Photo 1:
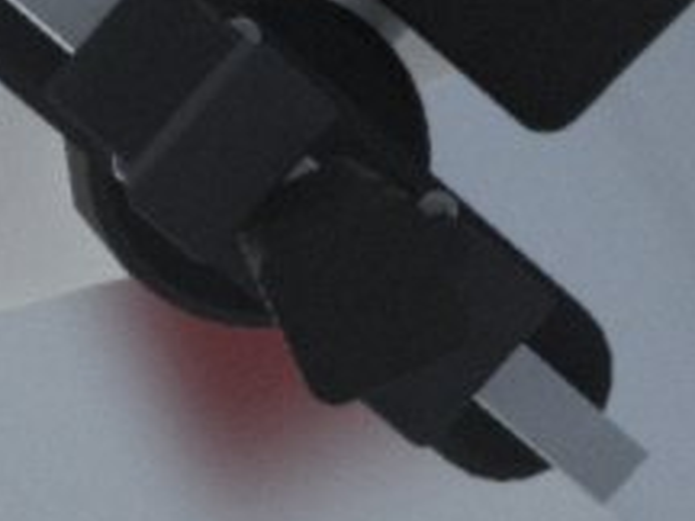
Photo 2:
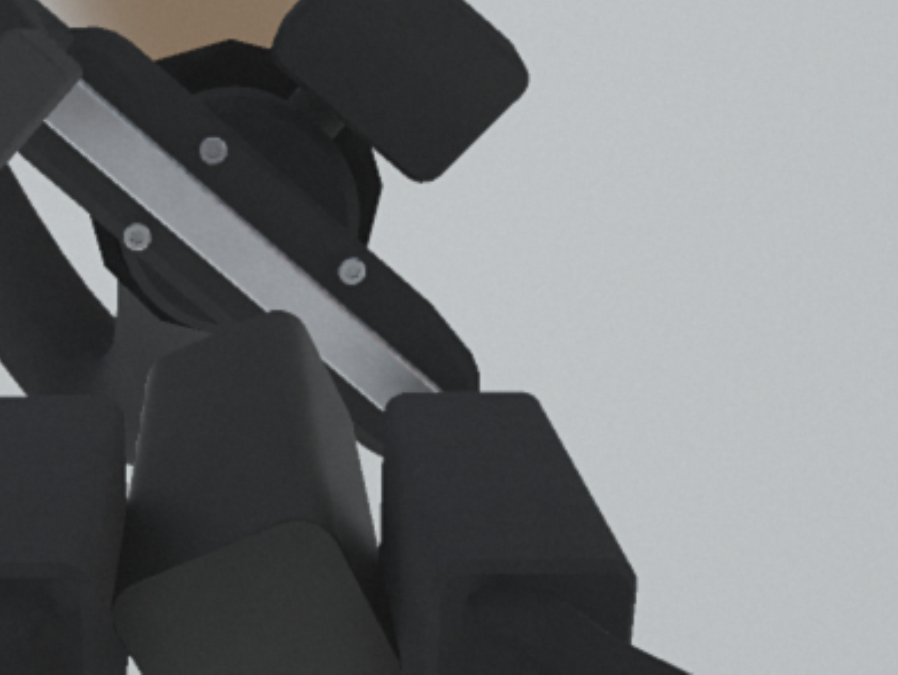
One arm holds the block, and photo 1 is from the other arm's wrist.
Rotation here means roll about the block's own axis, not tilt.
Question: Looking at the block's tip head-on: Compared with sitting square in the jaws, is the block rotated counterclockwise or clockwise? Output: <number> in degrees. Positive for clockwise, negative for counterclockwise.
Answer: +24.7

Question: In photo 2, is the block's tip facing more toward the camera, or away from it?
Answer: away

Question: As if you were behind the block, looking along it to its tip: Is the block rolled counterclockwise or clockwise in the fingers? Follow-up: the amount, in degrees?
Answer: counterclockwise, 24.7°

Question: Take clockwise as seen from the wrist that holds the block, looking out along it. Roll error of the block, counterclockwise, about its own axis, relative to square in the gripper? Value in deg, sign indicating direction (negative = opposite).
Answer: +24.7
